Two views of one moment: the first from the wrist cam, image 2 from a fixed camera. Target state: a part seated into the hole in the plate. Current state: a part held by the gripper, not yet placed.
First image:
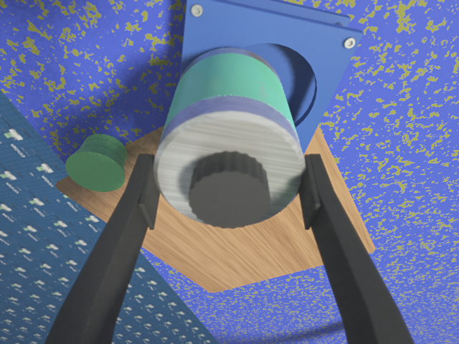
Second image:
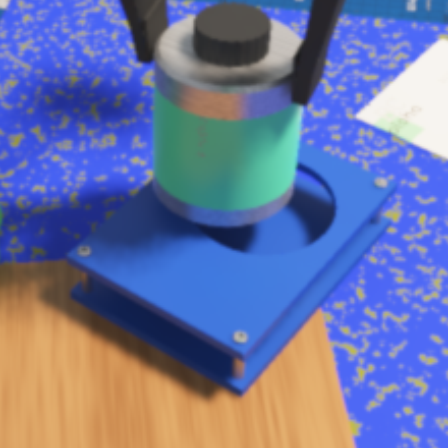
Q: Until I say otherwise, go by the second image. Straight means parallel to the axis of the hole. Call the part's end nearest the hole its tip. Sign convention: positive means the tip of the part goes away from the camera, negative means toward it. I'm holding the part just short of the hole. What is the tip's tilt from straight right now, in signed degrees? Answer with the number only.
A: -4
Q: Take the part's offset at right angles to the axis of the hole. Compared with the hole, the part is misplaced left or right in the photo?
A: Left
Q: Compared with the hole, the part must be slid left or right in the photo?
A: Right
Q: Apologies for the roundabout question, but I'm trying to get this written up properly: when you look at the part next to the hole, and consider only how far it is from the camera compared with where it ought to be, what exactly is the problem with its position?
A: It's too far from the camera
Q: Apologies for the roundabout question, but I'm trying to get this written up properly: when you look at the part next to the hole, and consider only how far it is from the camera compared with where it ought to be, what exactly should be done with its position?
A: Move it closer to the camera
